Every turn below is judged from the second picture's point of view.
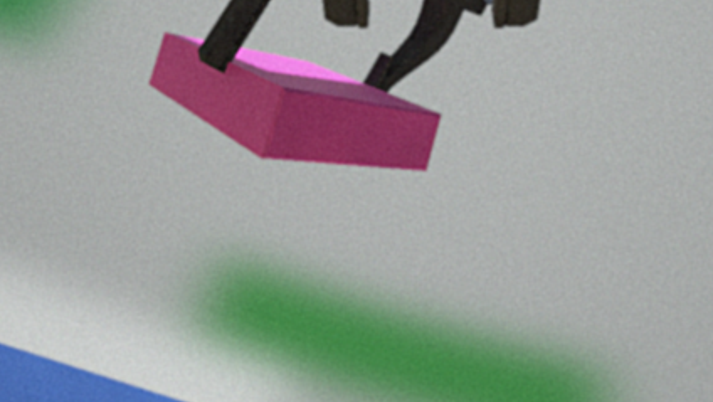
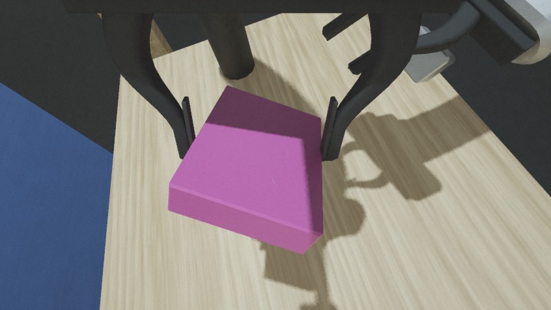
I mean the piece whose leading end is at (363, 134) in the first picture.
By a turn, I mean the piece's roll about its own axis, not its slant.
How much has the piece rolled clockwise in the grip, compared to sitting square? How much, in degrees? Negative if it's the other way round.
16
